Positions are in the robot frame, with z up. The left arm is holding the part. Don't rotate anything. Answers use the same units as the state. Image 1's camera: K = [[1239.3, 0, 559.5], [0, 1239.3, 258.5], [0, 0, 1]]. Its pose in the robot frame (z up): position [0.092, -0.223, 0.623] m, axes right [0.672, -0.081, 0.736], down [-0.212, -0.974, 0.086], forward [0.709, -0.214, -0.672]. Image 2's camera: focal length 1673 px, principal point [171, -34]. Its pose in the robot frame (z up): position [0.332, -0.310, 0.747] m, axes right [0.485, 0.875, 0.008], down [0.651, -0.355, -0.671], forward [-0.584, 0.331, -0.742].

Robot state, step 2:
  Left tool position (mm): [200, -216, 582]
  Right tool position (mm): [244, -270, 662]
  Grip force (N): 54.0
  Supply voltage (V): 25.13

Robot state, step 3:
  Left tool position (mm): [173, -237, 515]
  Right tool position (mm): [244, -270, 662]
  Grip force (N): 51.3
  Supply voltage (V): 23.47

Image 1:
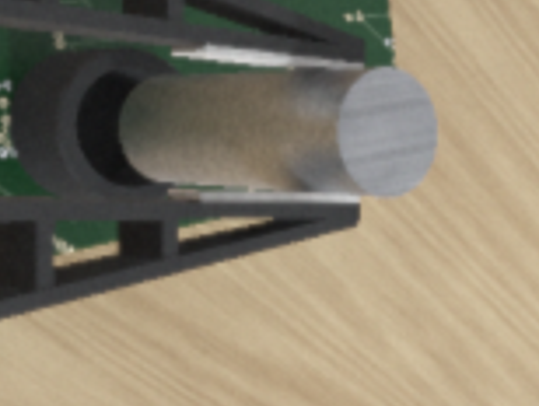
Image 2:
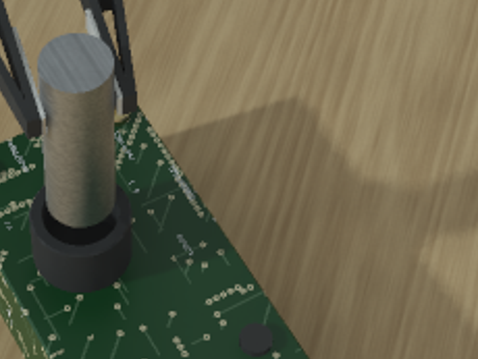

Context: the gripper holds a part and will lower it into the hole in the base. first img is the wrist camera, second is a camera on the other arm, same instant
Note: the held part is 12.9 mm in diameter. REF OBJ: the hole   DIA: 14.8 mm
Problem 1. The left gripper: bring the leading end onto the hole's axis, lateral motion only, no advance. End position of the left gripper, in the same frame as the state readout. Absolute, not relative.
[172, -237, 515]
